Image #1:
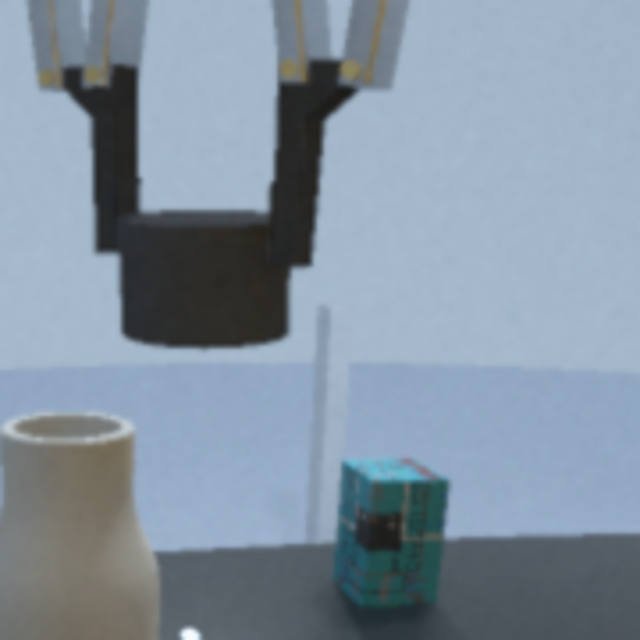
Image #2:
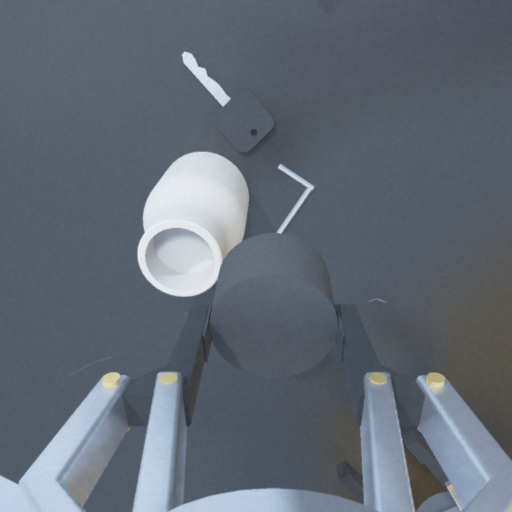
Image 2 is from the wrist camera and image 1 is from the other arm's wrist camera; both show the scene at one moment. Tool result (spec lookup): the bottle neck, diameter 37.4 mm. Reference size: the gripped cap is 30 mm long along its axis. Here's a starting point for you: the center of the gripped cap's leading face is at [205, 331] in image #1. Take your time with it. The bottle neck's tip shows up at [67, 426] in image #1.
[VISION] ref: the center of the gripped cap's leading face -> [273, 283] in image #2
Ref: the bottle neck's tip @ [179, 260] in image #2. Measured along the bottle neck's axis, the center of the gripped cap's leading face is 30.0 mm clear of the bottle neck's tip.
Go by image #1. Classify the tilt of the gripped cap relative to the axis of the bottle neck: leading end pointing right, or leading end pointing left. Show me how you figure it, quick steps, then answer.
Leading end at [205, 331]
20 mm back along its center line: [204, 254]
If it were straight, that would be at [207, 254]
The difference has a component of 3.1 px left
At about 4.02 px/mm, that's 3.1 / 4.02 = 0.8 mm
Its back end leans asin(0.8 / 20) = 2° that way, so its leading end points right
Answer: right
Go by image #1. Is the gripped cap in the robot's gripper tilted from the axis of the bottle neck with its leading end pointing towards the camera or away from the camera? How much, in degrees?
3 deg away
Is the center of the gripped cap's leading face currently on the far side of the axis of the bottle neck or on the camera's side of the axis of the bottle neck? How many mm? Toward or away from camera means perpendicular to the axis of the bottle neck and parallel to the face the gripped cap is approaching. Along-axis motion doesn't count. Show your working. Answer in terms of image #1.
Image #1: leading end at [205, 331], bottle neck at [67, 426]
Image #2: leading end at [273, 283], bottle neck at [179, 260]
Let g be the gap along the axis, d the offset away from image #1's camera, and s the offset to the right in image #1
s ≈ 36.5 mm
In image #1 it looks 24.2 mm out along the axis: 0.97 g + 0.23 d - 0.01 s = 24.2
In image #2 it looks 35.9 mm across the axis (right is positive): -0.86 d + 0.51 s = 35.9
Solving: g = 30.1 mm, d = -20.1 mm
Answer: 20.1 mm to the camera's side
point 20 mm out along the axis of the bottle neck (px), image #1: [66, 355]
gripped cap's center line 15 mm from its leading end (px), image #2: [273, 305]
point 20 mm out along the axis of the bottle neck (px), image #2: [171, 281]
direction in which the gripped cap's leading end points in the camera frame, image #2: [0.00, -0.58, 0.82]
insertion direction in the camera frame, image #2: [0.00, -0.52, 0.85]
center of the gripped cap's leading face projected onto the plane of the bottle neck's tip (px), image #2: [273, 252]
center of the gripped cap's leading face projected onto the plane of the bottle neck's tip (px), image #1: [203, 445]
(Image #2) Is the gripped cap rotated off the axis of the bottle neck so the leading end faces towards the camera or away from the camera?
towards
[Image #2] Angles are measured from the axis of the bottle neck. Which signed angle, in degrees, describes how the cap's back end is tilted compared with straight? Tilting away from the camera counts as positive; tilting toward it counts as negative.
+4°
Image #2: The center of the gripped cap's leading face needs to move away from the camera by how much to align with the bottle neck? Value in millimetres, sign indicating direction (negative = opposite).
13.6
